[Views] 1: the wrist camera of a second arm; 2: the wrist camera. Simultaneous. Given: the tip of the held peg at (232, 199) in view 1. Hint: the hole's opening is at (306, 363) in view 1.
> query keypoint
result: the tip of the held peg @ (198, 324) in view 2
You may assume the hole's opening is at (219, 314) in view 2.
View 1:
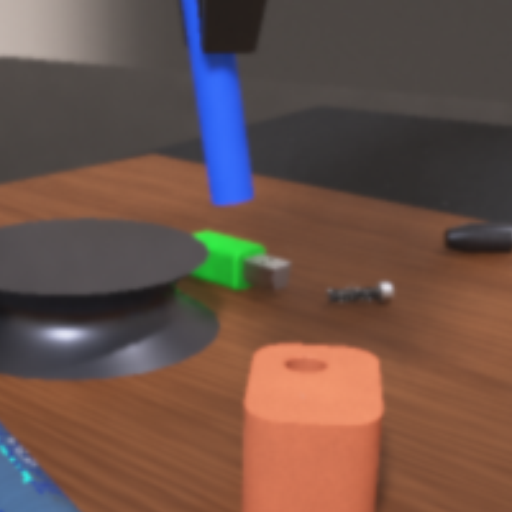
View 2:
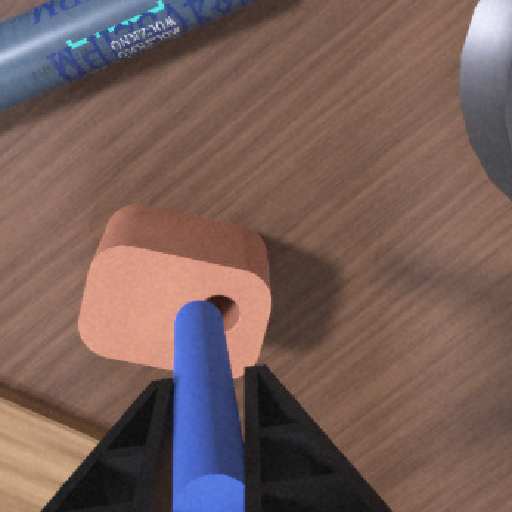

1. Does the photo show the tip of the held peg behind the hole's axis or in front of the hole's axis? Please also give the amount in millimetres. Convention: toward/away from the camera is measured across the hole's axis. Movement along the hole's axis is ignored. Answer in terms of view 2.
14.9 mm in front
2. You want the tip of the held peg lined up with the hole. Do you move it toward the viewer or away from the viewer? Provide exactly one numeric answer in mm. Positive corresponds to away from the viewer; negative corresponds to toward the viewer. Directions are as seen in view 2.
14.9
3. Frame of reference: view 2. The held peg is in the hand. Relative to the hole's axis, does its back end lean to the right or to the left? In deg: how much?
3° right
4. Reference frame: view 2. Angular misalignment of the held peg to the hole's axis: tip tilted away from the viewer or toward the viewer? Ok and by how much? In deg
9° away
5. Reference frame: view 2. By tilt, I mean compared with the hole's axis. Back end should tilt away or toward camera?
away
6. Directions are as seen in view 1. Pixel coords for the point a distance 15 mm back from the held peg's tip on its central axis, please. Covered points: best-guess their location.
(220, 112)
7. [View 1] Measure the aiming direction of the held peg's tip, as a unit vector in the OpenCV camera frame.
[0.15, 0.93, 0.34]
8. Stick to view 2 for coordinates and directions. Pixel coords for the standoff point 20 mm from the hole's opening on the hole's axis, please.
(217, 369)
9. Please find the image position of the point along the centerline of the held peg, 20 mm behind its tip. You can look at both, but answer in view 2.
(202, 376)
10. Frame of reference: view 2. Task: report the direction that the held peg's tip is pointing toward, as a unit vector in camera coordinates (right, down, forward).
[-0.09, -0.08, 0.99]
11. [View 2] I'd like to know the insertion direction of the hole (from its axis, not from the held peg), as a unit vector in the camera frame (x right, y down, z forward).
[-0.03, -0.23, 0.97]
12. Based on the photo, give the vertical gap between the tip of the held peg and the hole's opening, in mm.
32.8
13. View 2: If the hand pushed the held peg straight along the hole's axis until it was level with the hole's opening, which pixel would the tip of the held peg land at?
(205, 242)
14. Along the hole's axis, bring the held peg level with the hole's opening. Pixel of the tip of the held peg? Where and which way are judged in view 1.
(229, 371)
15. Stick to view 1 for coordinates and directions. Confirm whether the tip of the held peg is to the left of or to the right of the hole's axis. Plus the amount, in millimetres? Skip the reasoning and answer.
14.4 mm left
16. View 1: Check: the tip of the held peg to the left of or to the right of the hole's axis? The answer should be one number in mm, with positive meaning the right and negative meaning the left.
-14.4
